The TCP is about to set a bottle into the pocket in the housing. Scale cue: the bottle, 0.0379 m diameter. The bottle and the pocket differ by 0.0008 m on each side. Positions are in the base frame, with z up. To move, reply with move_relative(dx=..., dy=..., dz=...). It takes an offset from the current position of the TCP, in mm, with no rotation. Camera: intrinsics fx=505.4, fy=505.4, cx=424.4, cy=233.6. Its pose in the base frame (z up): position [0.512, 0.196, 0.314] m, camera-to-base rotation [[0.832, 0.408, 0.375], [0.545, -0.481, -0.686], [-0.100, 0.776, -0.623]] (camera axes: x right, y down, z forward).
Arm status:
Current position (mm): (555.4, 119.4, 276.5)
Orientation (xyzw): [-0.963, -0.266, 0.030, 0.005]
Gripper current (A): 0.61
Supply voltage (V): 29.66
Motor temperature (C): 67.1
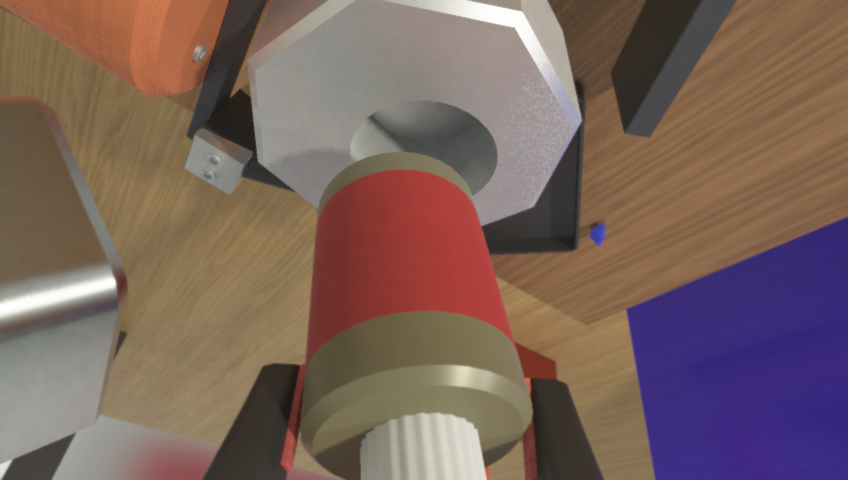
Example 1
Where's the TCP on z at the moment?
276.5 mm

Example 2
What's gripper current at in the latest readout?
0.61 A

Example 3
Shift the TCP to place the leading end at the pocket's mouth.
move_relative(dx=4.0, dy=2.6, dz=-19.5)
